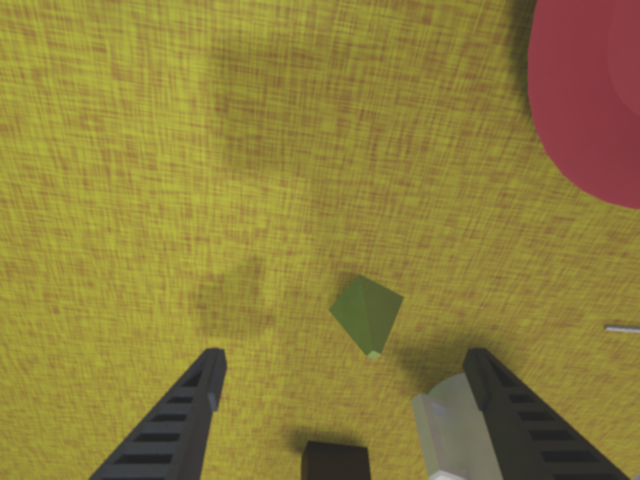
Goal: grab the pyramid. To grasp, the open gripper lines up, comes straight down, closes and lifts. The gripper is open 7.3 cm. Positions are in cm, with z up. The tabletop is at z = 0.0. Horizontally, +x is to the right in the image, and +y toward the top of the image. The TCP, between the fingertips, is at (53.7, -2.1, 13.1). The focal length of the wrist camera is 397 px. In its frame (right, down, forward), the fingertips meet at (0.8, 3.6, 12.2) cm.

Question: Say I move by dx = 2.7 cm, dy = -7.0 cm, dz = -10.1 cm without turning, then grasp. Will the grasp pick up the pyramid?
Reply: No.
